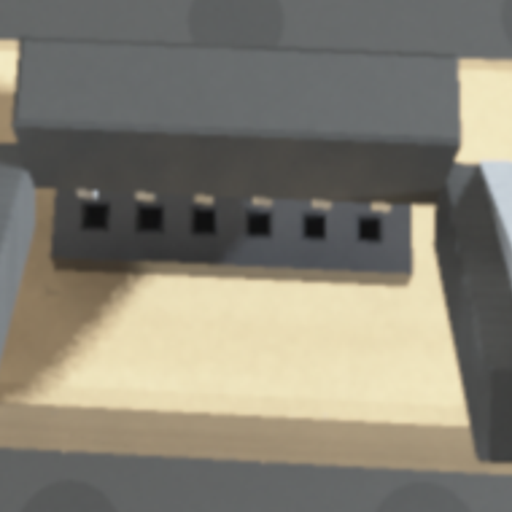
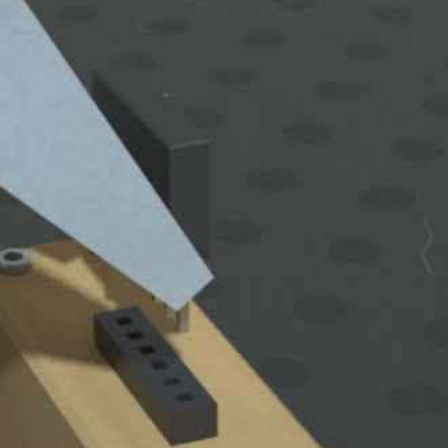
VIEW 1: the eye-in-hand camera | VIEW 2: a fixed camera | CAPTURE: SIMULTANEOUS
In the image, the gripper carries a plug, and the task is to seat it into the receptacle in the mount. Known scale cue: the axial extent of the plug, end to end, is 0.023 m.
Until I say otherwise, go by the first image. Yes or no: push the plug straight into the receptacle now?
Yes. It's lined up and straight, so push it straight in.
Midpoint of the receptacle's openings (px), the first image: x=231, y=221
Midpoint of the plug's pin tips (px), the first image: x=233, y=195
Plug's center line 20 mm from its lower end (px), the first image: x=235, y=104
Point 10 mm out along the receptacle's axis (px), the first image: x=232, y=185
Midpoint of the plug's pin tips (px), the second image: x=151, y=292
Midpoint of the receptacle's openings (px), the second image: x=153, y=357
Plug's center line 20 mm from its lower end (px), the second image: x=149, y=127
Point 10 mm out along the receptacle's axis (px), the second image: x=152, y=277
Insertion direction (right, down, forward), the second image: [0.05, 0.93, 0.35]
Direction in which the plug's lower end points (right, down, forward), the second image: [0.05, 0.93, 0.35]
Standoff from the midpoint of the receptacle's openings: 8.2 mm
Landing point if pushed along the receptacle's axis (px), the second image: x=152, y=357
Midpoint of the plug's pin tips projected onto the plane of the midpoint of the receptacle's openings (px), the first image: x=232, y=224
